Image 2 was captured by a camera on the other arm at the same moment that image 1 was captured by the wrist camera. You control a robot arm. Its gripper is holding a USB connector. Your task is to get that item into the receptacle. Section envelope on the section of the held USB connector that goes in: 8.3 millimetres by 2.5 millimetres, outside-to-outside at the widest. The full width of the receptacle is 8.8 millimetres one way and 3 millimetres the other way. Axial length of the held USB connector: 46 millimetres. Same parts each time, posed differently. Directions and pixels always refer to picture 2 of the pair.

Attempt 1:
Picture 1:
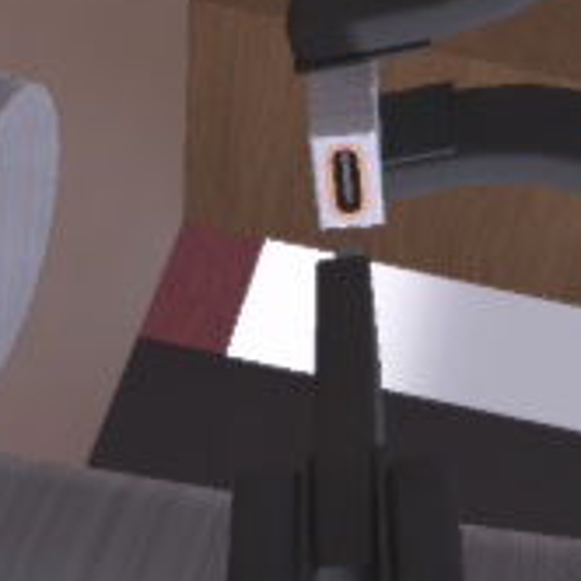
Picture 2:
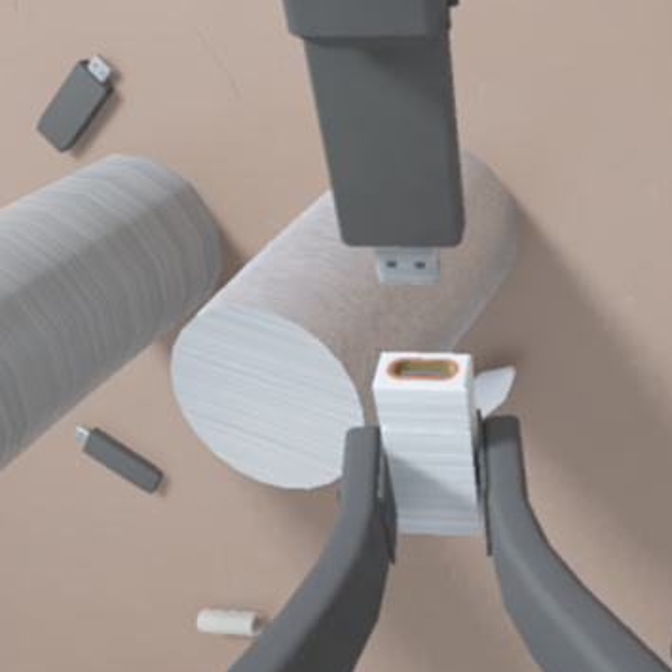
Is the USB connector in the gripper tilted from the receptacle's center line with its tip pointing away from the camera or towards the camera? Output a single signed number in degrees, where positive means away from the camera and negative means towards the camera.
0
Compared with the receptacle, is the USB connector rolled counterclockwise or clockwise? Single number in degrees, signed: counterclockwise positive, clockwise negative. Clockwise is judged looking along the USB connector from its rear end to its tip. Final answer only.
0

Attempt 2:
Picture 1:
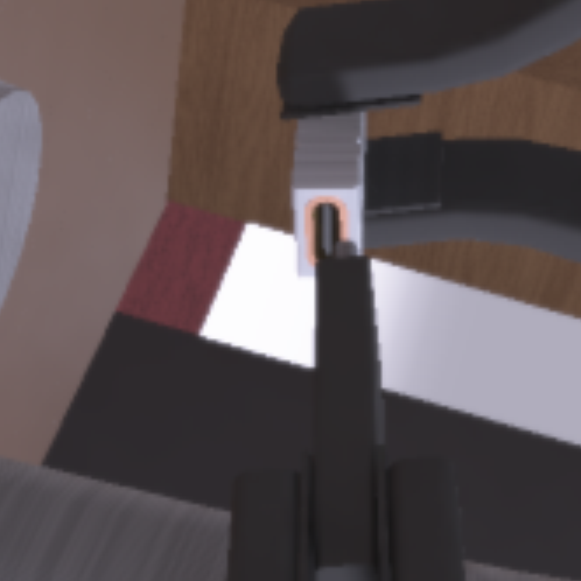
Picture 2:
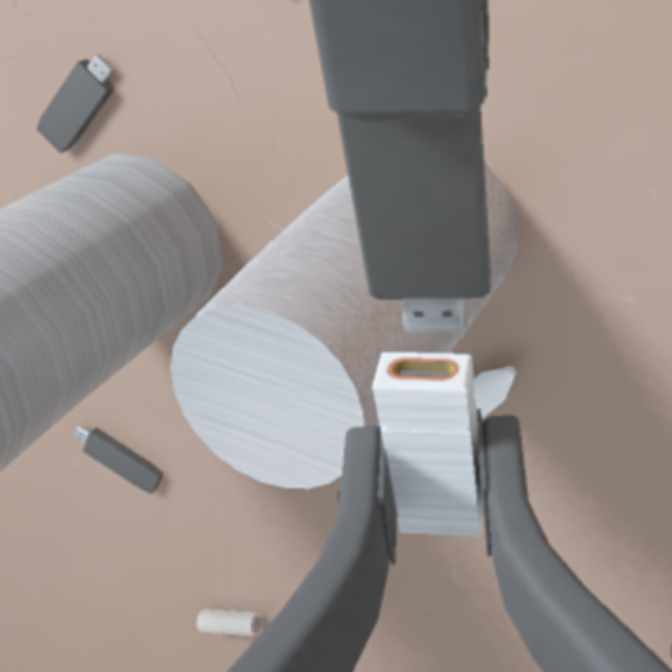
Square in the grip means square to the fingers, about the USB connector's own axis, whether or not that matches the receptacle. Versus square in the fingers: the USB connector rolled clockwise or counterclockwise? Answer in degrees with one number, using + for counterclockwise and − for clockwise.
0
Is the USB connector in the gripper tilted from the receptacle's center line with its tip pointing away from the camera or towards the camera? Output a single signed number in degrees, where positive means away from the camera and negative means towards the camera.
2
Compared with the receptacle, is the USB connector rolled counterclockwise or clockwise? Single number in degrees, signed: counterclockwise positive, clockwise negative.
4

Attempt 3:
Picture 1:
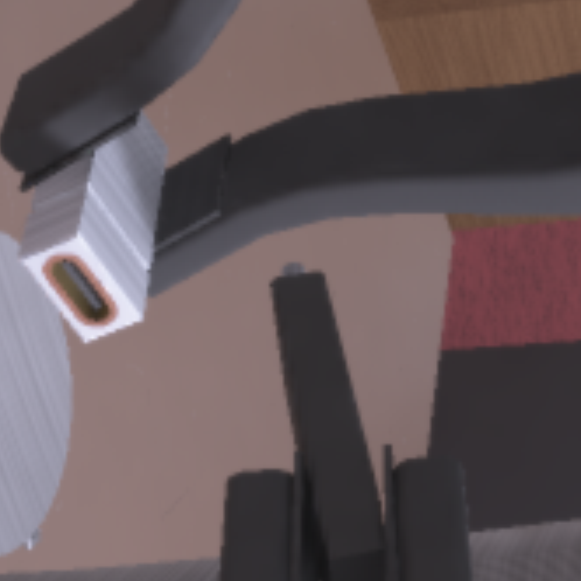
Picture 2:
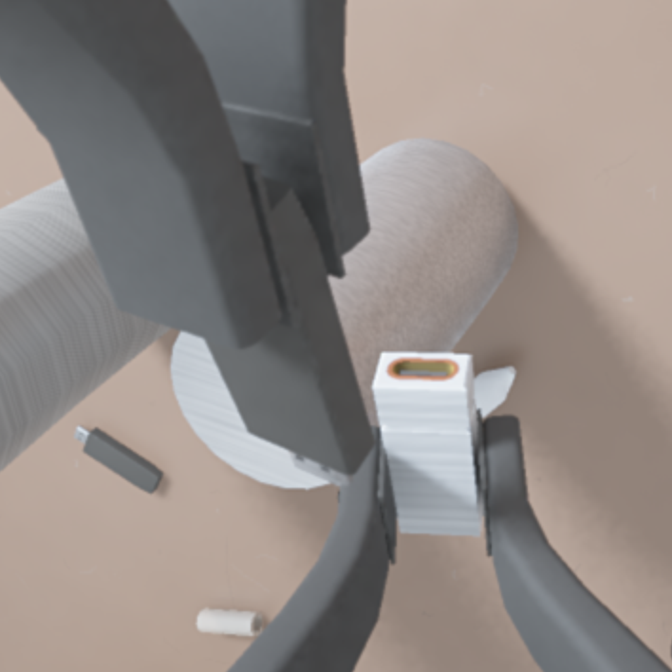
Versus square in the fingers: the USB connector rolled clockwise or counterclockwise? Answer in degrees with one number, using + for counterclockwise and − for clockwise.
0
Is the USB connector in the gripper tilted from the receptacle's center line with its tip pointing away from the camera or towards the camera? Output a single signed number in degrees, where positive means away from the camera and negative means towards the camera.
9
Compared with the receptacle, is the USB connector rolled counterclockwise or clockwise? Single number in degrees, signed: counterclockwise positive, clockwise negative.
-21

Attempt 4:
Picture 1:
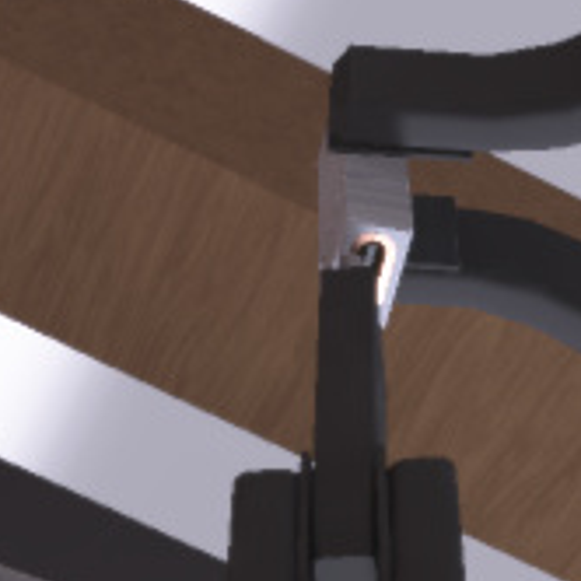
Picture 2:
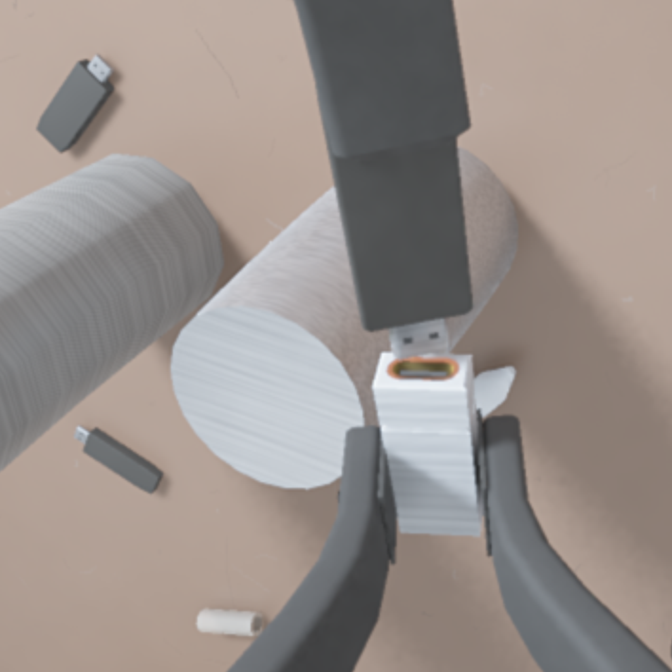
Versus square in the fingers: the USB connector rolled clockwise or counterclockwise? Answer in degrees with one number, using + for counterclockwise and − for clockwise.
0
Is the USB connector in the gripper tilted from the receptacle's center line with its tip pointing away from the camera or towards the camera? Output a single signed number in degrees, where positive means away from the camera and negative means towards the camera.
-2
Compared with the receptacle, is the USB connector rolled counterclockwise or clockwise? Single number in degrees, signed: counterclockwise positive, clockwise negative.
18
